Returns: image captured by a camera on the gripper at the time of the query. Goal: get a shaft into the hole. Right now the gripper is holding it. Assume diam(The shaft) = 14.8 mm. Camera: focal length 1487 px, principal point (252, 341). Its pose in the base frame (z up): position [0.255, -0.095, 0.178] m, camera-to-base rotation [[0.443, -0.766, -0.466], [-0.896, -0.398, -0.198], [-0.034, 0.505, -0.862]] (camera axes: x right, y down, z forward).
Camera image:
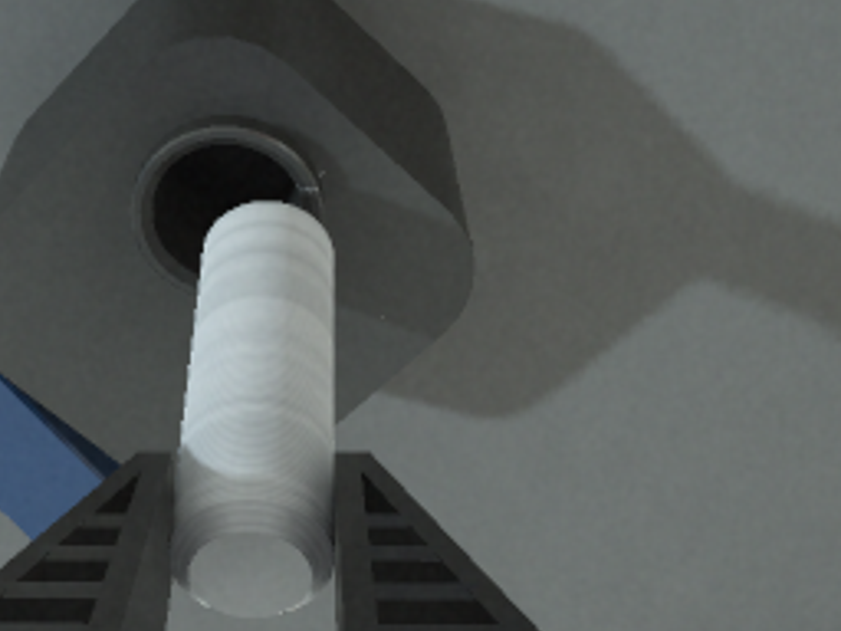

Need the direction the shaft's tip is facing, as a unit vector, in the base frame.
[0.12, 0.05, -0.99]
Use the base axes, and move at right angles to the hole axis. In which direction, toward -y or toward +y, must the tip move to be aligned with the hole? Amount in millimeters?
6 mm +y
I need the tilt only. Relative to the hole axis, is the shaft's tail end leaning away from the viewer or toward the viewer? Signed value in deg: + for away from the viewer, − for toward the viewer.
7
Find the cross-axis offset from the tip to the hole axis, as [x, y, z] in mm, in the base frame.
[0.2, 5.5, 0.0]
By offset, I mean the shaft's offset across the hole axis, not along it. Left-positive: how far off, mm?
-5 mm
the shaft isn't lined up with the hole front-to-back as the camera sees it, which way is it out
back, away from the camera
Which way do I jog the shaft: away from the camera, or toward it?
toward
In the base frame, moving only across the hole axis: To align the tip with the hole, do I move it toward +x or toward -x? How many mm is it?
0 mm
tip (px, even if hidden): (268, 246)
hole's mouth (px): (226, 218)
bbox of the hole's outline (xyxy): [151, 148, 302, 284]
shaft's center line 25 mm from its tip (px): (260, 385)
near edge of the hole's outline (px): (231, 148)
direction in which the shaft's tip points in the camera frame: [0.04, -0.61, 0.79]
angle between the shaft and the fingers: 17°
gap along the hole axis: 2 mm
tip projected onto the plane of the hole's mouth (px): (269, 239)
